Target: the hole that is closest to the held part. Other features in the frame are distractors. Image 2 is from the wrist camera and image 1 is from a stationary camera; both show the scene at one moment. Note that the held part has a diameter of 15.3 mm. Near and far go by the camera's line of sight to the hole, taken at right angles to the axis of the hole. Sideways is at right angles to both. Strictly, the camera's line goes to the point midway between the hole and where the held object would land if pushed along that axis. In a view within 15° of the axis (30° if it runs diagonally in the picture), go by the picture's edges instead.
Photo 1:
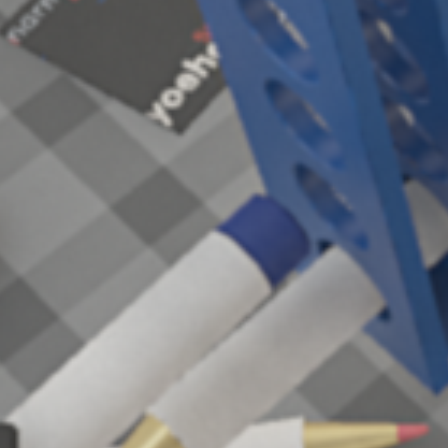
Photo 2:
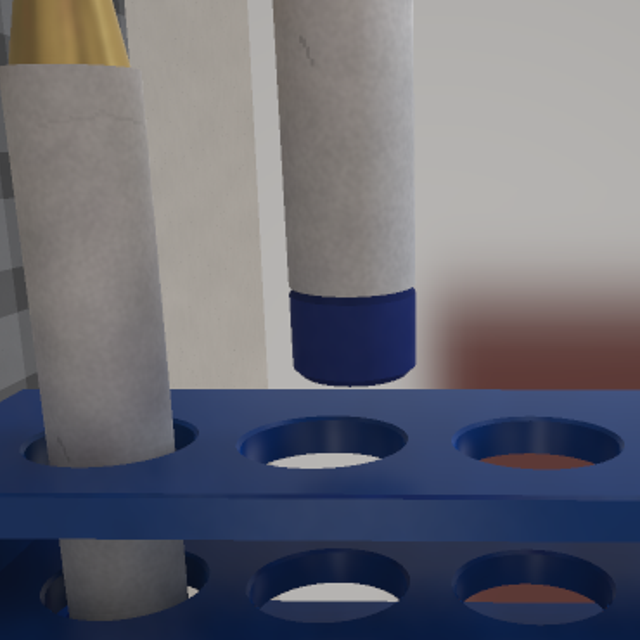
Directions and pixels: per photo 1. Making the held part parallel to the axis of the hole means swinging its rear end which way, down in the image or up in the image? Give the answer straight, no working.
Up
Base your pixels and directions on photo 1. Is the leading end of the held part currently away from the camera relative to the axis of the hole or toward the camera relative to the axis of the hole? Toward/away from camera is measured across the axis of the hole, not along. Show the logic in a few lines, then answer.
Photo 1: leading end at [285, 221], hole at [330, 207]
Photo 2: leading end at [355, 370], hole at [323, 439]
Let g be the gap along the axis, d the offset away from photo 1's camera, and s the offset downward in photo 1
s ≈ -3.4 mm
In photo 1 it looks 7.7 mm out along the axis: 0.97 g + 0.24 d = 7.7
In photo 2 it looks 4.4 mm across the axis (right is positive): -0.76 d - 0.65 s = 4.4
Solving: g = 8.7 mm, d = -2.9 mm
So: Toward
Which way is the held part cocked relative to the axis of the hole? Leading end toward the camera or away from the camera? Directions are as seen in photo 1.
Away
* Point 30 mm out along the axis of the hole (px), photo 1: [201, 316]
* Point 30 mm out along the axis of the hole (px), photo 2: [312, 196]
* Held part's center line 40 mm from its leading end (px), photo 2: [343, 23]
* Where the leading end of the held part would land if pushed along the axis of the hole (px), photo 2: [357, 436]
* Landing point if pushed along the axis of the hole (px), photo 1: [321, 190]
